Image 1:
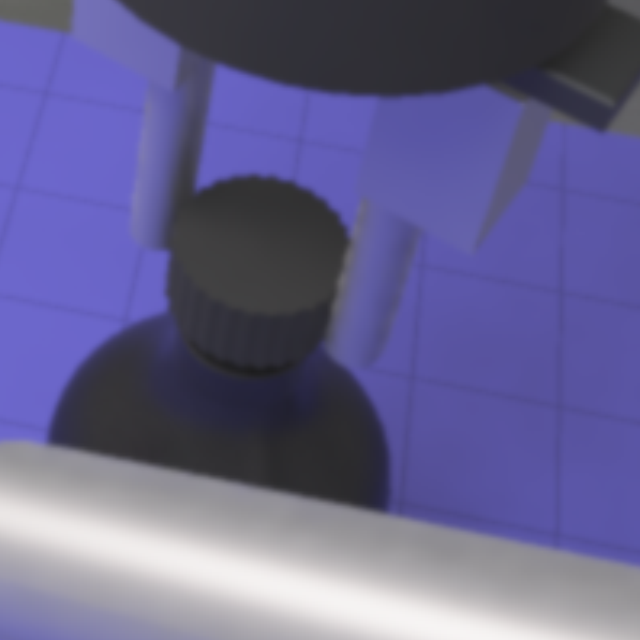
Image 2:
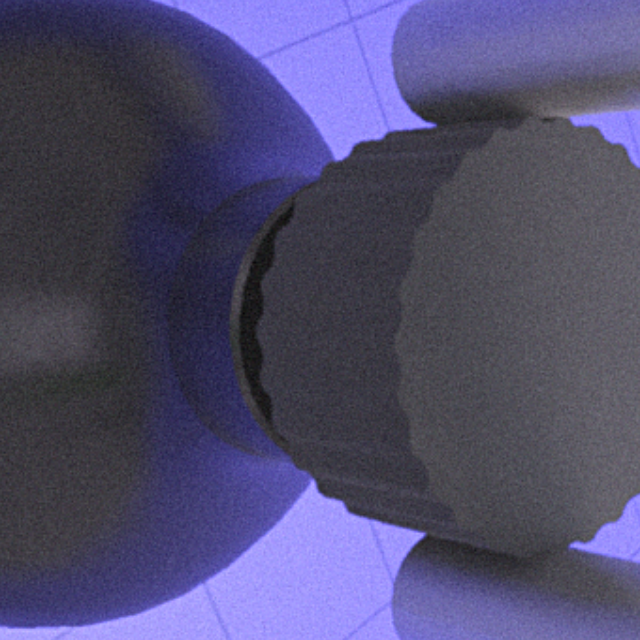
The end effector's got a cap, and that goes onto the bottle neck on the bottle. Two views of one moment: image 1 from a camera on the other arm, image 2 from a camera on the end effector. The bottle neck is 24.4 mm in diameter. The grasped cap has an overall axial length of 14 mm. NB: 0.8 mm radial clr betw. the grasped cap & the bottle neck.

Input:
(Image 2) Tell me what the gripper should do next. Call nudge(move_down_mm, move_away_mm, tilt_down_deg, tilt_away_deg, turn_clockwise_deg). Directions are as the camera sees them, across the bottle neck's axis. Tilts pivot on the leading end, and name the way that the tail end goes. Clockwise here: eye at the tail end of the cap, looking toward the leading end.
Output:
nudge(0.0, 0.0, 0, 0, 0)
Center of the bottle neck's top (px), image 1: (246, 320)
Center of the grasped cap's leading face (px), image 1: (252, 295)
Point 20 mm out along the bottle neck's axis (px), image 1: (261, 249)
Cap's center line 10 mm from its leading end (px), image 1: (259, 258)
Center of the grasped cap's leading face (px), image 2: (421, 325)
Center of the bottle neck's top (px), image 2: (360, 322)
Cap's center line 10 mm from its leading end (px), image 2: (514, 332)
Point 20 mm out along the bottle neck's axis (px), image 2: (540, 334)
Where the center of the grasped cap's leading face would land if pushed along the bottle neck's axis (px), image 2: (360, 321)
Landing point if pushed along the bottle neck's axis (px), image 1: (246, 320)
